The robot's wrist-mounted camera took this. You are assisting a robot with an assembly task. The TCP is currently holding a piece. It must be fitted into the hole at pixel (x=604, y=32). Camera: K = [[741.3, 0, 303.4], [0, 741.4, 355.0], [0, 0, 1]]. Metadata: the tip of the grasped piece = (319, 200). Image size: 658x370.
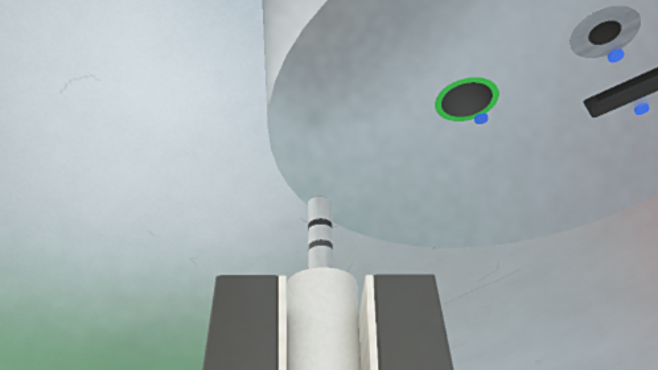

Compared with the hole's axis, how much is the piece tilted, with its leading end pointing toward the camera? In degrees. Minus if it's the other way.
-1

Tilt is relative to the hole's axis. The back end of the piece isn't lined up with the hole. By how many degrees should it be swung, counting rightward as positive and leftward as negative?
+2°

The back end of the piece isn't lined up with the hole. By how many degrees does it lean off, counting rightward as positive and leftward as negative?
-2°

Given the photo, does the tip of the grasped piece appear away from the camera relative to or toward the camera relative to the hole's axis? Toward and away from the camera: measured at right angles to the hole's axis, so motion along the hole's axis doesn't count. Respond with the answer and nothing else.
away

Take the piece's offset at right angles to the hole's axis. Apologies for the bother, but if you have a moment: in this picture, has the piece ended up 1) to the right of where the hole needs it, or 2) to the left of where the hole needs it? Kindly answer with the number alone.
2

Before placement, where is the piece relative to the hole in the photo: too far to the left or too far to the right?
It's too far to the left.

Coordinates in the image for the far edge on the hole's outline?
(603, 44)

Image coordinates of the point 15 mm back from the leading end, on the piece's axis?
(321, 291)

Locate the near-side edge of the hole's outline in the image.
(606, 20)

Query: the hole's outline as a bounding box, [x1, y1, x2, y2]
[588, 20, 621, 44]

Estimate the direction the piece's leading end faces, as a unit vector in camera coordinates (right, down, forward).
[-0.01, -0.92, 0.39]

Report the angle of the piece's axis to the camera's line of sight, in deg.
56

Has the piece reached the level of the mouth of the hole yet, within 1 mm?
no

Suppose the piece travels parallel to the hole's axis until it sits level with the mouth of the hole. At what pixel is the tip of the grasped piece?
(315, 150)

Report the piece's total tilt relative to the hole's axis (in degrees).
2
